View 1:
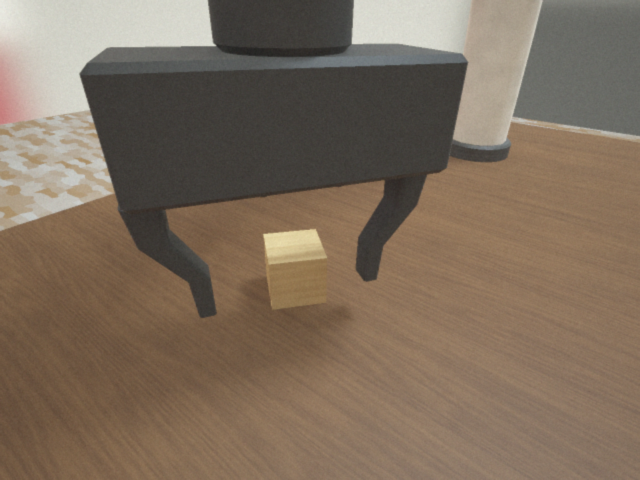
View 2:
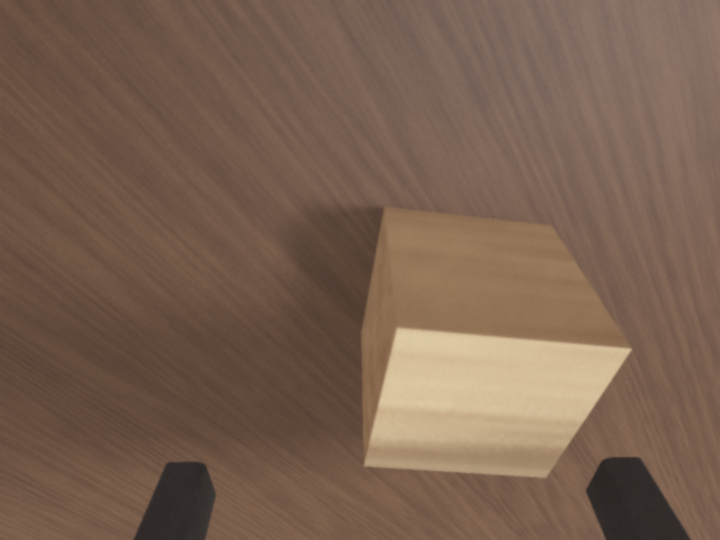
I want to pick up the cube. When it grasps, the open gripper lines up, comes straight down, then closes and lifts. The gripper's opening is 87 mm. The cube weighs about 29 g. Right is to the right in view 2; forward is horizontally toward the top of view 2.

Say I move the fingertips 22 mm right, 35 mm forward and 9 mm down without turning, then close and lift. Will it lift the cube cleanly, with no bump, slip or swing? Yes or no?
Yes
